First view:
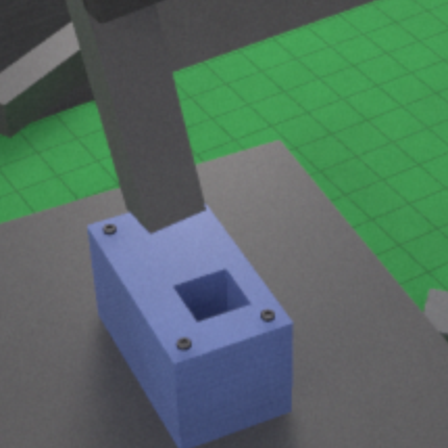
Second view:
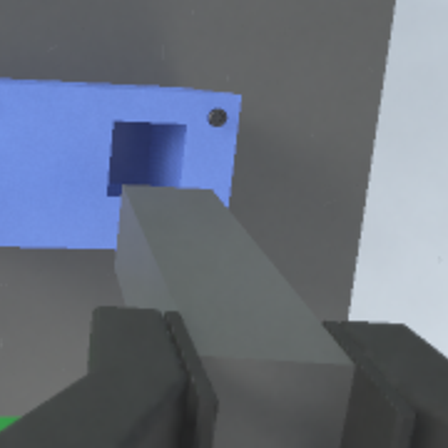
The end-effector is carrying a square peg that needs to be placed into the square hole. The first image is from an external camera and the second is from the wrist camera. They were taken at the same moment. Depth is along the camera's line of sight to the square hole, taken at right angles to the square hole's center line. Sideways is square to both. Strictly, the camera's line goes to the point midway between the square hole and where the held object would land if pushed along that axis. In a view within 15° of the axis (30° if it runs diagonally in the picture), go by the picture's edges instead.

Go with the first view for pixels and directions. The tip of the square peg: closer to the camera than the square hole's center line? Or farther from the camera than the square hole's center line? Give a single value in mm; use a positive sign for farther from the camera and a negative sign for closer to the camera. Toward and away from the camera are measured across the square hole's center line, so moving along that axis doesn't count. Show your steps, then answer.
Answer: The first view: tip at [166, 209], square hole at [211, 295]
The second view: tip at [162, 228], square hole at [146, 160]
Let g be the gap along the axis, d the offset away from the first view's camera, and s the offset to the right in the first view
s ≈ -11.8 mm
In the first view it looks 24.2 mm out along the axis: 0.74 g + 0.67 d + 0.01 s = 24.2
In the second view it looks 8.0 mm out along the axis: 0.35 g - 0.93 d + 0.07 s = 8.0
Solving: g = 30.9 mm, d = 2.1 mm
Answer: 2.1
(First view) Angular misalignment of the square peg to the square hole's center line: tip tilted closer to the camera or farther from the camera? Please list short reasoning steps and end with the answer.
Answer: If it were straight, the square peg would be seen about 52° from end-on
It's seen about 60° from end-on
Its rear end leans 60 - 52 = 8° farther from the camera, so its tip points closer to the camera
Answer: closer
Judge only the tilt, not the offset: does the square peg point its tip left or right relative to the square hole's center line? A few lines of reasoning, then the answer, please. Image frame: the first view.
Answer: Tip at [166, 209]
50 mm back along its center line: [121, 42]
If it were straight, that would be at [154, 51]
The difference has a component of 33.5 px left
At about 3.93 px/mm, that's 33.5 / 3.93 = 8.5 mm
Its rear end leans asin(8.5 / 50) = 10° that way, so its tip points right
Answer: right
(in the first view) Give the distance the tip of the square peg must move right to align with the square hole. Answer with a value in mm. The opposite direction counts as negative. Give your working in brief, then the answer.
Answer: Tip at [166, 209], square hole at [211, 295]
Gap along the axis ≈ 30.8 mm
Pushed straight in, it lands at [171, 291]
Its miss has a component of 39.7 px left
Scale that way ≈ 3.37 px/mm
Offset = 39.7 / 3.37 = 11.8 mm
Answer: 11.8
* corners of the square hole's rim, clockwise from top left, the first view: [172, 285], [226, 268], [251, 304], [196, 322]
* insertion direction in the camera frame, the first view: [0.00, 0.66, 0.75]
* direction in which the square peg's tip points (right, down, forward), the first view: [0.18, 0.73, 0.66]
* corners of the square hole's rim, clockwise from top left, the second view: [113, 120], [186, 124], [179, 199], [106, 196]
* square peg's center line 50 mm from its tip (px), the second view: [215, 332]
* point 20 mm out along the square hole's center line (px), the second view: [178, 172]
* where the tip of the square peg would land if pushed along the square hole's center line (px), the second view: [115, 202]
